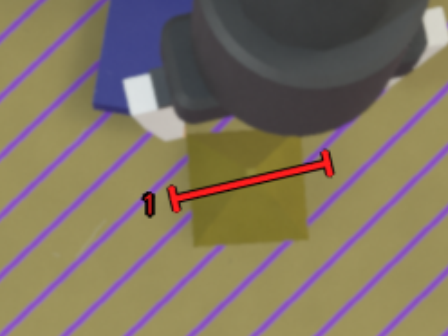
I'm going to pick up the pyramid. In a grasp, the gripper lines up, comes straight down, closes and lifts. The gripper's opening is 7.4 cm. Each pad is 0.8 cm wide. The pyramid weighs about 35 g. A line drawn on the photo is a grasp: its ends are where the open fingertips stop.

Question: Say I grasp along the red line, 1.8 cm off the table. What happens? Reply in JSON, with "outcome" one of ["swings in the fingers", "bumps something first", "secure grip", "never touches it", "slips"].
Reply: {"outcome": "slips"}
